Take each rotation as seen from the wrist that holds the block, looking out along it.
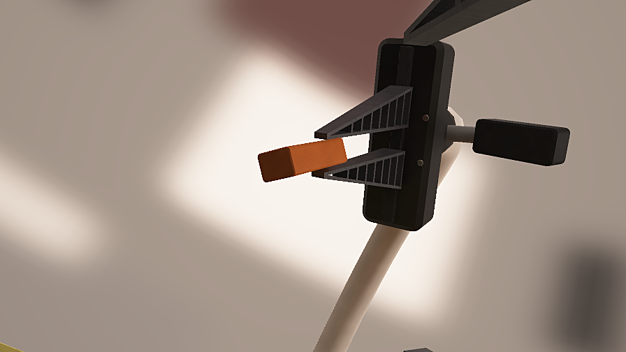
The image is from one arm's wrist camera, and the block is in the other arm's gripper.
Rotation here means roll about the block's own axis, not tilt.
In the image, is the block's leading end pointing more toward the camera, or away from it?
toward
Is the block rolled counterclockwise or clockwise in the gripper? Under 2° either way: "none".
clockwise
